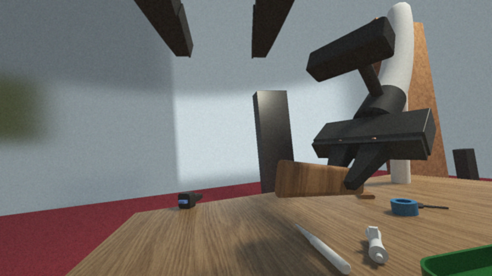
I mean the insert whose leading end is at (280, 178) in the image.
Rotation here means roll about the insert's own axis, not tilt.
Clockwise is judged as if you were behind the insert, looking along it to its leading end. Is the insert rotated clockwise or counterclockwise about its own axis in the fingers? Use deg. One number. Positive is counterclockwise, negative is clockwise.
4
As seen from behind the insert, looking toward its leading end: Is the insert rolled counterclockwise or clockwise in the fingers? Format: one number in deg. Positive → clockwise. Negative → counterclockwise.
-4
